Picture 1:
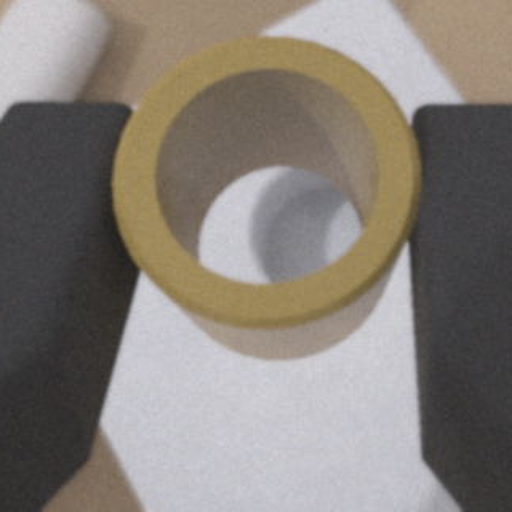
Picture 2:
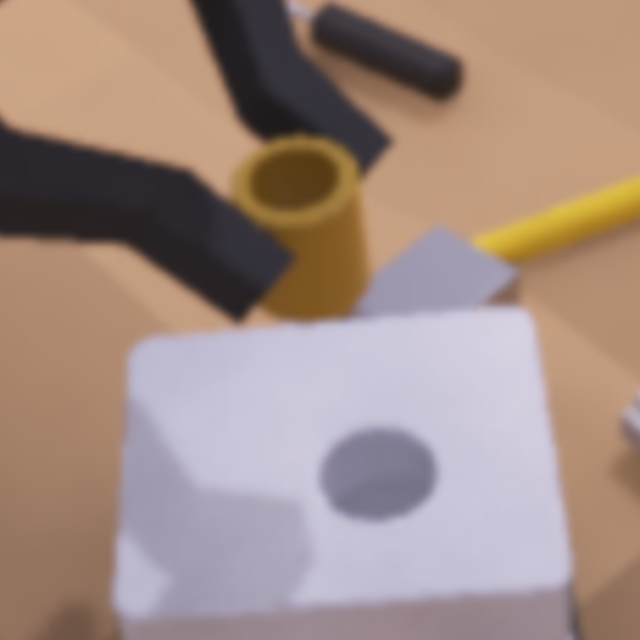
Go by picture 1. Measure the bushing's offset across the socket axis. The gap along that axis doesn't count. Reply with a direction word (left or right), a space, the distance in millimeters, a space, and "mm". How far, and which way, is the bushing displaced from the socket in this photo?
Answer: left 2 mm

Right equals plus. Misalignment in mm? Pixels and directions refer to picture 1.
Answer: -2 mm

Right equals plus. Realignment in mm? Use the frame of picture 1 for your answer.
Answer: 2 mm

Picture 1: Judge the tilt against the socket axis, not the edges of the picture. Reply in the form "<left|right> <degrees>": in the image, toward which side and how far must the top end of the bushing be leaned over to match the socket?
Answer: left 2

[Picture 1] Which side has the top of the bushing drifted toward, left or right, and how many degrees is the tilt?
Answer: Right, 2°

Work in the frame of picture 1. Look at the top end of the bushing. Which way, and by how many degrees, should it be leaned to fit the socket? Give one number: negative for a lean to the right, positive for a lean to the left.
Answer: +2°

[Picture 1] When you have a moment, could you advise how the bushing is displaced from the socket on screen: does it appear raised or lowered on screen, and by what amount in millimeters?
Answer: Lowered, 9 mm

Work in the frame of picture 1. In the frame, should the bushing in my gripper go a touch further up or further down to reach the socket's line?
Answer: up
